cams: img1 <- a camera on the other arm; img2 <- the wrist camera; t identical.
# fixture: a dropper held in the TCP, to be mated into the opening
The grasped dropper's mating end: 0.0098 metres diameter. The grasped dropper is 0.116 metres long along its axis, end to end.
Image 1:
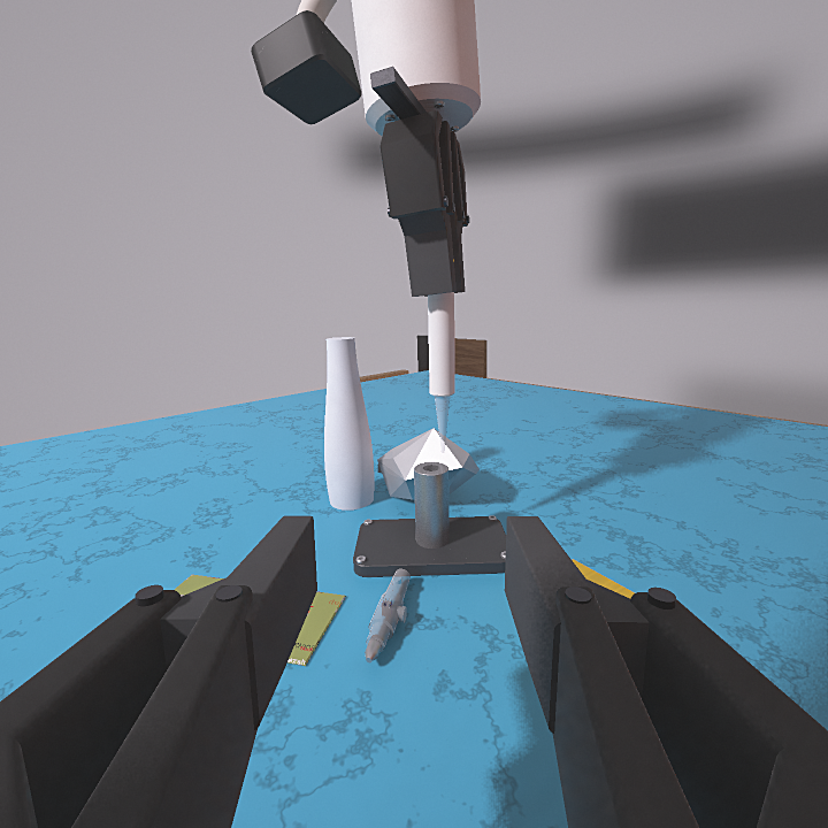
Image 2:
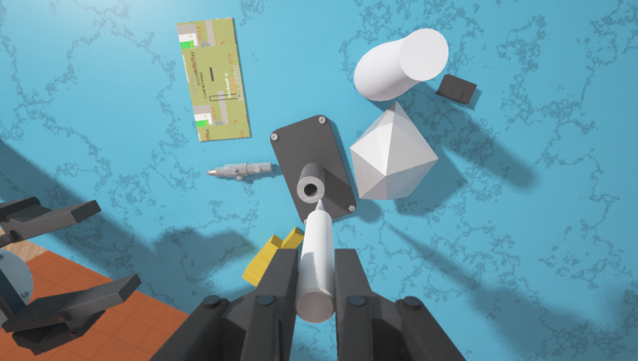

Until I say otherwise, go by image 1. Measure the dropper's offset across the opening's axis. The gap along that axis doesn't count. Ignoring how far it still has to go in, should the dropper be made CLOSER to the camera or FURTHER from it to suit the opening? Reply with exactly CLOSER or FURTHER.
CLOSER
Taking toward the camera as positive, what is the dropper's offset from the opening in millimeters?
-5.7 mm
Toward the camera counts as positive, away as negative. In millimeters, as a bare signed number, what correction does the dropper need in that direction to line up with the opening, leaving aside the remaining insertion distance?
5.7
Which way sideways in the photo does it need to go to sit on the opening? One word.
left
